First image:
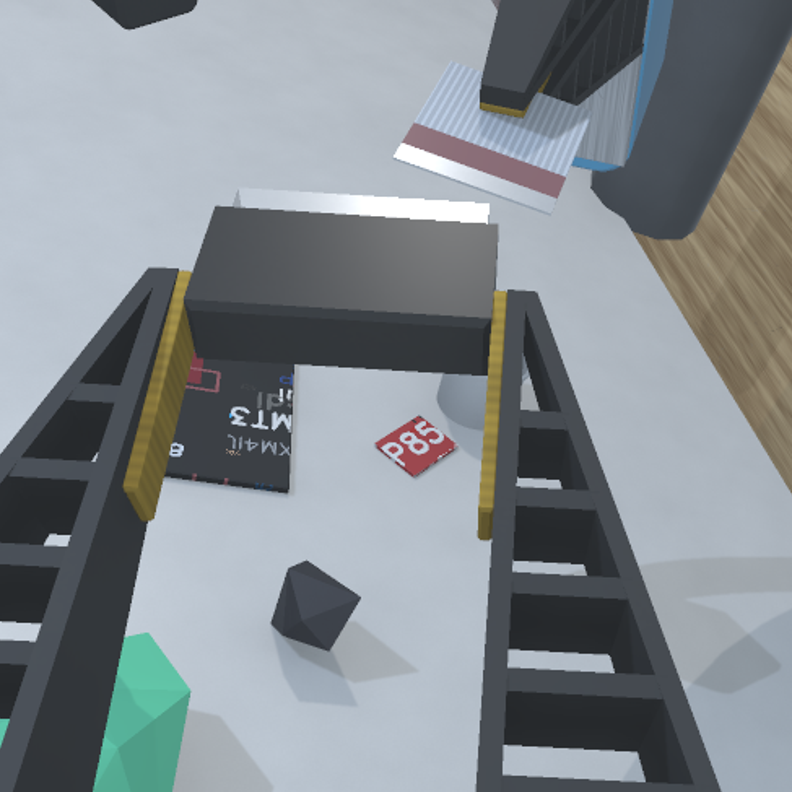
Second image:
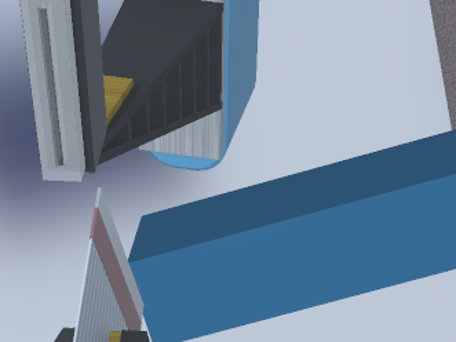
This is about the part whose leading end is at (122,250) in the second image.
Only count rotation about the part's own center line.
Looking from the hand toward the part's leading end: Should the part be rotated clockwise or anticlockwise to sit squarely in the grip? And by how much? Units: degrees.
clockwise, 10°
